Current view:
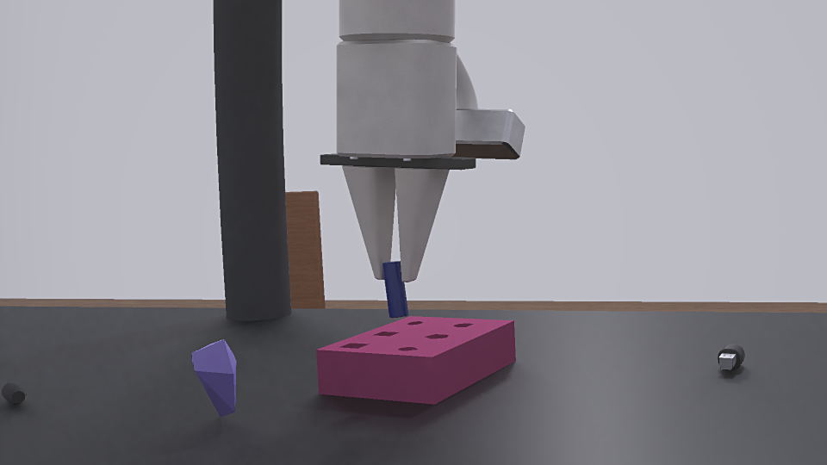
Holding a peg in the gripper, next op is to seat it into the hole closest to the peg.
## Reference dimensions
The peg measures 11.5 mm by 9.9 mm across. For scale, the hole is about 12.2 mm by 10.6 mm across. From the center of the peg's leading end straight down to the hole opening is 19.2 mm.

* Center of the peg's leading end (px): [397, 316]
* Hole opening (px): [407, 348]
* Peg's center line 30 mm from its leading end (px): [391, 265]
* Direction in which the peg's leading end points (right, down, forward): [0.13, 0.99, 0.04]
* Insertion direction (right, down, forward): [0.05, 1.00, 0.09]
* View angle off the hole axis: 79°
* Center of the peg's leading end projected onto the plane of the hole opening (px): [399, 349]
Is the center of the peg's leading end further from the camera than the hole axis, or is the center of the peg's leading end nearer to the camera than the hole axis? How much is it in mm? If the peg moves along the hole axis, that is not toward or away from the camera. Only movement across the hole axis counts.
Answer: Unclear from this view: somewhere between 3 mm nearer and 10 mm further. I'd look again from closer, or from another side.
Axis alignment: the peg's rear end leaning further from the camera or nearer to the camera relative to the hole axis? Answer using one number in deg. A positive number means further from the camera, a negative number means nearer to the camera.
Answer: +3
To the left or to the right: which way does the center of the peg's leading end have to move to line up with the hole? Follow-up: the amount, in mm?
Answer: Right, 4 mm
